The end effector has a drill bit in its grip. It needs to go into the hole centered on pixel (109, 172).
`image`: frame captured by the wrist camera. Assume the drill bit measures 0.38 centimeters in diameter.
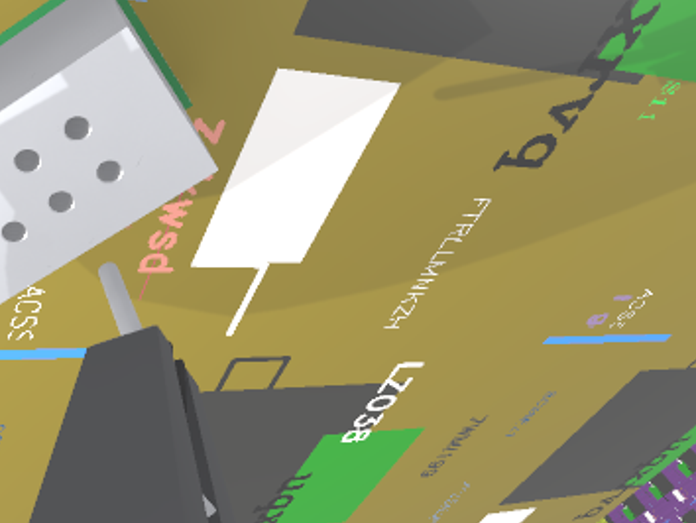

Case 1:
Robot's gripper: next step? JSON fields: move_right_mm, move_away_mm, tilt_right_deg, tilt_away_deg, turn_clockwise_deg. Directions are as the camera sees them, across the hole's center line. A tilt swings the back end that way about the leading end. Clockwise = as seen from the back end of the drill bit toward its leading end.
{"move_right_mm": 5.1, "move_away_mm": -16.7, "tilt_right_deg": -4, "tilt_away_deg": 1, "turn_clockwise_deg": 0}
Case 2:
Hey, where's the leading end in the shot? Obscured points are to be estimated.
(107, 269)
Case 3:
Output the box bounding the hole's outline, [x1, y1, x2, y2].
[97, 161, 121, 182]
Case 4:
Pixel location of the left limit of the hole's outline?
(97, 175)
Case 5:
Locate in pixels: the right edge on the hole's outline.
(121, 168)
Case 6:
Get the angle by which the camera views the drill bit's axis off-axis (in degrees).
36 degrees
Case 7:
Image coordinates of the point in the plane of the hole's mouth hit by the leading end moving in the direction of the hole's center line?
(103, 251)
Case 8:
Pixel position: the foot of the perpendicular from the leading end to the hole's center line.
(114, 189)
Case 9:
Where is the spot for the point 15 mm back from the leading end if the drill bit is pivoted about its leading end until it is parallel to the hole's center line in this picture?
(120, 321)
